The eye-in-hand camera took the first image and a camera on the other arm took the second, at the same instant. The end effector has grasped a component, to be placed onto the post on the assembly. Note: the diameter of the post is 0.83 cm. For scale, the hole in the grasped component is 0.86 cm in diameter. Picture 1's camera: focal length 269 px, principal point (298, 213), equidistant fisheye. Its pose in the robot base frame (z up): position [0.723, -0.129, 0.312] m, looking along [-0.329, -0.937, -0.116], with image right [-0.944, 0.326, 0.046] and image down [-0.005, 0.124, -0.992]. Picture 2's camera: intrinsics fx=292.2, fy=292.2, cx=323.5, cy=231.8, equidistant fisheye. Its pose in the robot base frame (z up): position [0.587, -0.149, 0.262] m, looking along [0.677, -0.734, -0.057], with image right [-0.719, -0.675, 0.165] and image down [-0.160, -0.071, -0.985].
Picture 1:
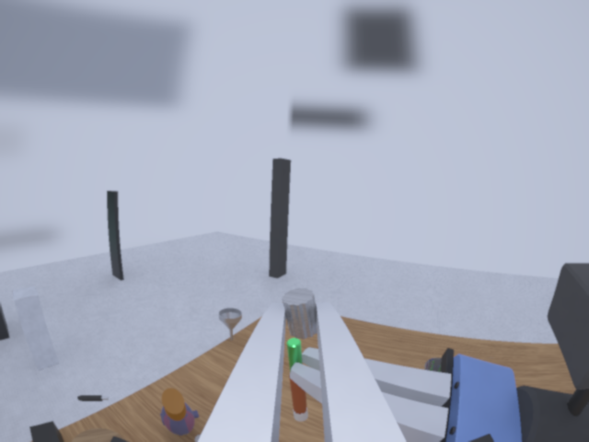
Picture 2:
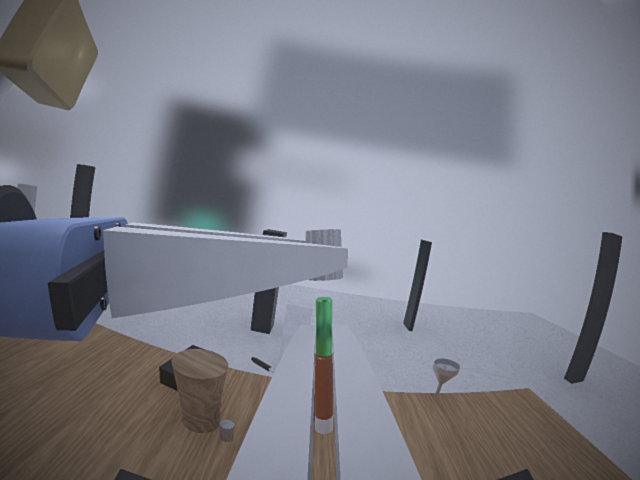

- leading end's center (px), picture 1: (304, 329)
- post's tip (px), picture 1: (293, 341)
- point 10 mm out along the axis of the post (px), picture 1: (292, 328)
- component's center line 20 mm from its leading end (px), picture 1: (298, 299)
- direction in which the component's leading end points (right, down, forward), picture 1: [0.15, 0.96, 0.25]
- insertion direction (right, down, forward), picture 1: [0.06, 0.97, 0.25]
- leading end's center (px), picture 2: (325, 278)
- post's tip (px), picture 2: (324, 298)
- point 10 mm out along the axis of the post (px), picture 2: (324, 278)
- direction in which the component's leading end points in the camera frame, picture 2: [0.05, 1.00, -0.05]
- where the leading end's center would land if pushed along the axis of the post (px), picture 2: (325, 302)
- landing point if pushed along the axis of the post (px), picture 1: (305, 344)
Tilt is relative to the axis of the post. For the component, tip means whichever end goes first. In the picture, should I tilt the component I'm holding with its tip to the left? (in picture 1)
Yes
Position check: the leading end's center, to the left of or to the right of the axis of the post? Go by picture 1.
right
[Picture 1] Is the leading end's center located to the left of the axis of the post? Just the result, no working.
no
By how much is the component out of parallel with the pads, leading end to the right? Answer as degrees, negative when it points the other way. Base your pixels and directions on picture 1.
8
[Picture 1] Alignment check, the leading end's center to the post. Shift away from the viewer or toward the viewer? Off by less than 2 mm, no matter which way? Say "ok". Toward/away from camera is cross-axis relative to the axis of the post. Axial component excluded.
away
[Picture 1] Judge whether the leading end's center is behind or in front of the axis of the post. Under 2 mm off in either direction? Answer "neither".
in front
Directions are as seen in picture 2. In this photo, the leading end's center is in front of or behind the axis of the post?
in front
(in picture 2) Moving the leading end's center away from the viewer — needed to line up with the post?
yes
